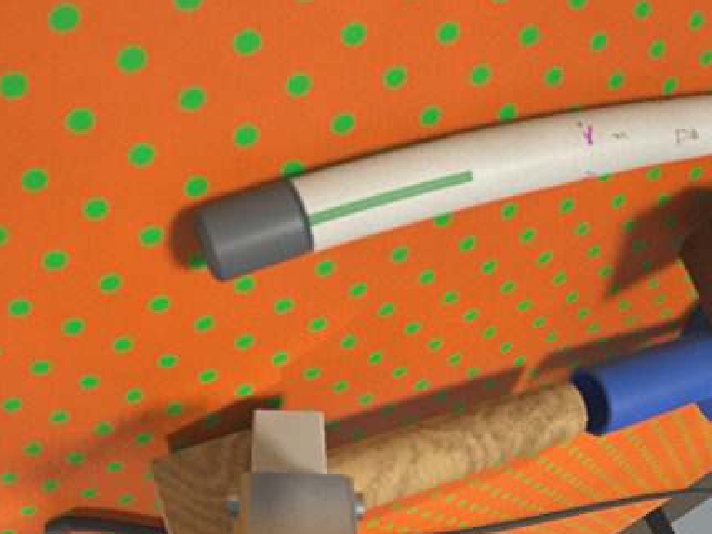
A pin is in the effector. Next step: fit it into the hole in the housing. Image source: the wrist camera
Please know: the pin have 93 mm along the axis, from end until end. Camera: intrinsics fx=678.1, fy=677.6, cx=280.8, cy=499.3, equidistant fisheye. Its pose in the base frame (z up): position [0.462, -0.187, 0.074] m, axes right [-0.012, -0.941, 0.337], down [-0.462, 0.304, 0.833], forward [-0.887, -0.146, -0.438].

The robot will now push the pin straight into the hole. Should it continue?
Yes. It's lined up and straight, so guide it straight in.

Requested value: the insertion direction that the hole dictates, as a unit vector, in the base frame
[0.00, -1.00, 0.00]

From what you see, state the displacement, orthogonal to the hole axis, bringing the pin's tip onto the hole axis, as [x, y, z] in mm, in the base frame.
[0.1, 0.0, 0.1]
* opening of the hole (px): (588, 402)
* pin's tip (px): (567, 408)
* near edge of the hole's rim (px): (605, 396)
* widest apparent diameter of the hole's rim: 61 px
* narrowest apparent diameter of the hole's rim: 34 px
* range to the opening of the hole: 16.5 cm
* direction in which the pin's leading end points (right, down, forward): [0.94, -0.31, 0.15]
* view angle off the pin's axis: 56°
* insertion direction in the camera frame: [0.94, -0.30, 0.15]
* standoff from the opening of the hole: 6.2 mm
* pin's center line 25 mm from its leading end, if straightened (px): (477, 437)
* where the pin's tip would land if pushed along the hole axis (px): (587, 402)
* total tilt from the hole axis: 0°
